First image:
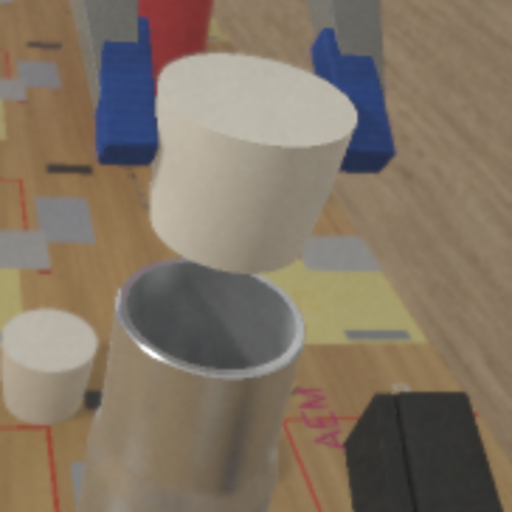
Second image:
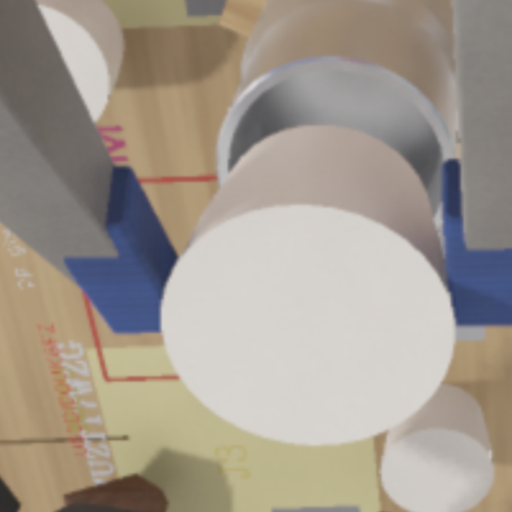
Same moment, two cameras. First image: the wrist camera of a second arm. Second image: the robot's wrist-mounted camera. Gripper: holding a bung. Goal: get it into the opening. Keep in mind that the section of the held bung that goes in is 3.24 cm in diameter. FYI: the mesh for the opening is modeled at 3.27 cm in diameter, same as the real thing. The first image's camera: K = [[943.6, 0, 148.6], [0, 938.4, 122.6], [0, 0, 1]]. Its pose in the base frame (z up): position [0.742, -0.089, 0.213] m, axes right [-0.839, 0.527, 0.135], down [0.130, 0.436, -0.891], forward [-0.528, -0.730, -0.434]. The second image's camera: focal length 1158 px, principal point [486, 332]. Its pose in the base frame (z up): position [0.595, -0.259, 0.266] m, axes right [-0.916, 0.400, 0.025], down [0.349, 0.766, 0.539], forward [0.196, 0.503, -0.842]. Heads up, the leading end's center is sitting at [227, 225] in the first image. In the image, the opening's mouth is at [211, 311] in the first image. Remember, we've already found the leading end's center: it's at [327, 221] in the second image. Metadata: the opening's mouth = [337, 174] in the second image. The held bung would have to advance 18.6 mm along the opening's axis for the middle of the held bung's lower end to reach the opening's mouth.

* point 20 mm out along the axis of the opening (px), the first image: [229, 223]
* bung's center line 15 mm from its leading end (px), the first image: [243, 155]
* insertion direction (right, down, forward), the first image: [-0.13, 0.89, 0.43]
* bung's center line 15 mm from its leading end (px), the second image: [317, 279]
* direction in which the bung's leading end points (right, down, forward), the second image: [-0.04, -0.57, 0.82]
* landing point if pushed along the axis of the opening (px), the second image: [338, 165]
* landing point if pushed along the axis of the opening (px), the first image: [211, 306]
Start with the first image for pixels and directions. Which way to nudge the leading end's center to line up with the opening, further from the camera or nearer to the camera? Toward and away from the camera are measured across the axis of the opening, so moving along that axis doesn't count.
nearer
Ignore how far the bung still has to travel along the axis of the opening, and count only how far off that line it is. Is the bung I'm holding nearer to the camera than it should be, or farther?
It's farther than it should be.
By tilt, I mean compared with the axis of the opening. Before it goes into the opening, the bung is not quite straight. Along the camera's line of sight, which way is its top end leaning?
Toward the camera
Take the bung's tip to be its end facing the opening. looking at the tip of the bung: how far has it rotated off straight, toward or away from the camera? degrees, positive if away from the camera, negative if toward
+1.7°
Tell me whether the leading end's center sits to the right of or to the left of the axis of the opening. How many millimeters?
0 mm
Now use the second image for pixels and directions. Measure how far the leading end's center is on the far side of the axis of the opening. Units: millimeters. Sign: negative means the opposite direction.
-2
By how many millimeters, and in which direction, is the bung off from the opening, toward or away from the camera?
2 mm toward the camera
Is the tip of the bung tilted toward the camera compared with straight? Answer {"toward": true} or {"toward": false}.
{"toward": true}
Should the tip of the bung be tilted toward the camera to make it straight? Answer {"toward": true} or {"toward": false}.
{"toward": false}
